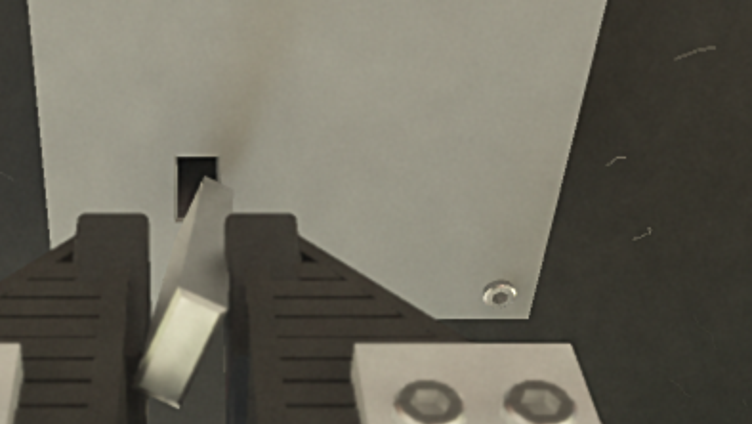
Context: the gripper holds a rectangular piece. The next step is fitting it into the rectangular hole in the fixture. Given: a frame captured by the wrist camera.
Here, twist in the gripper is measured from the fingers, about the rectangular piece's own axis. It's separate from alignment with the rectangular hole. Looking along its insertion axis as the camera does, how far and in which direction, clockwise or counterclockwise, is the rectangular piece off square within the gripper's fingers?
It's 24° clockwise off square in the fingers.
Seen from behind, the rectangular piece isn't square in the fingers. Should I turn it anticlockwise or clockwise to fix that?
anticlockwise
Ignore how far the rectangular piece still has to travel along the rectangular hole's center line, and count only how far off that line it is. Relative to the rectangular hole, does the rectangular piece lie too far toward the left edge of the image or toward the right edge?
It lies too far toward the right edge.
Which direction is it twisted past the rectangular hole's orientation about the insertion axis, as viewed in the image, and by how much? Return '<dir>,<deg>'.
clockwise,24
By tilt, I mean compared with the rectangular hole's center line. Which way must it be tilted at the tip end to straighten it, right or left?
left
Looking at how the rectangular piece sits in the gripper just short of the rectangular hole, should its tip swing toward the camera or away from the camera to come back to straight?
Its tip should swing 28° toward the camera.
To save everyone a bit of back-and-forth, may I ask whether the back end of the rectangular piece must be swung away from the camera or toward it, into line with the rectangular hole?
Away
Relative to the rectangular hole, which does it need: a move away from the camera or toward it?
toward
